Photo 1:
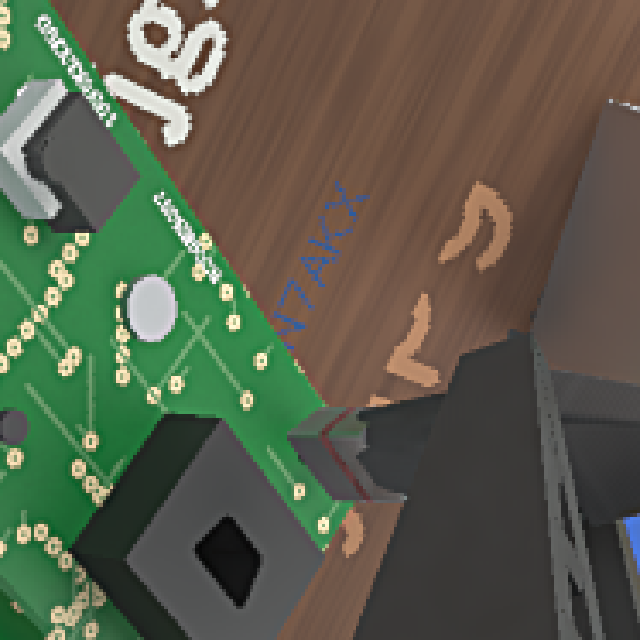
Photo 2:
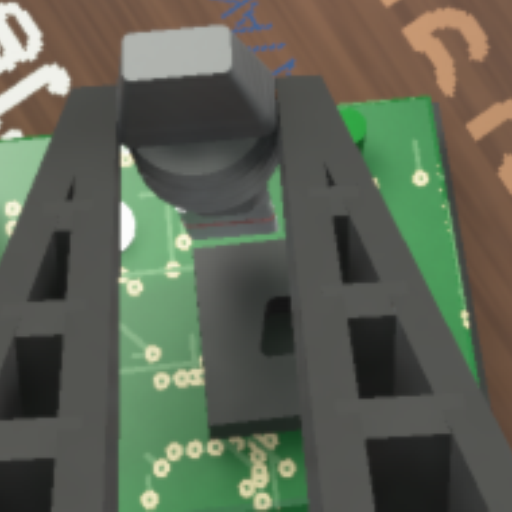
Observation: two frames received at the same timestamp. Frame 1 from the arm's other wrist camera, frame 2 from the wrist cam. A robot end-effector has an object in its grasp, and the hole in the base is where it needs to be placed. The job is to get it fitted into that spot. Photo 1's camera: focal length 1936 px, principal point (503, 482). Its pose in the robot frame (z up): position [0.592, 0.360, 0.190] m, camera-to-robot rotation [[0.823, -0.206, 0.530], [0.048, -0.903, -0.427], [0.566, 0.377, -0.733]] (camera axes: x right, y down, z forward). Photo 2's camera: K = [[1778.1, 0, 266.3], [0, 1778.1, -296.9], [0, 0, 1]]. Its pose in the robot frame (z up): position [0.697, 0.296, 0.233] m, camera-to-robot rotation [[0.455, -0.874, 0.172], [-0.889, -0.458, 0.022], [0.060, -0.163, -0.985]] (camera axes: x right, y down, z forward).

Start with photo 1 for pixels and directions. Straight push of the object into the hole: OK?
No. Swing the object's rear end 4° down in the image and 5° away from the camera, pivoting on its tip. Turn it 3° counterclockwise, as seen from its rear end. Move the object 12 mm down in the image. Then slide it straight in.
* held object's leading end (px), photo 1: (323, 450)
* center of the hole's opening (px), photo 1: (231, 558)
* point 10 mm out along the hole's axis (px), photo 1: (303, 569)
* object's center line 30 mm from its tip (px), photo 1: (555, 448)
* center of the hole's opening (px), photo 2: (304, 323)
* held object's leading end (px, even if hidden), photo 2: (232, 211)
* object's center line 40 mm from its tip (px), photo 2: (185, 76)
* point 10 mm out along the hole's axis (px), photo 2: (307, 299)
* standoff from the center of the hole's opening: 11 mm
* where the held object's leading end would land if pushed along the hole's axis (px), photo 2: (232, 239)
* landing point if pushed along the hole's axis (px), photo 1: (246, 443)
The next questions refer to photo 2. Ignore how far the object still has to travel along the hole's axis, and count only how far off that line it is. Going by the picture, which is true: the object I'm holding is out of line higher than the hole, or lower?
higher
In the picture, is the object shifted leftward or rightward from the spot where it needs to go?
It's shifted leftward.
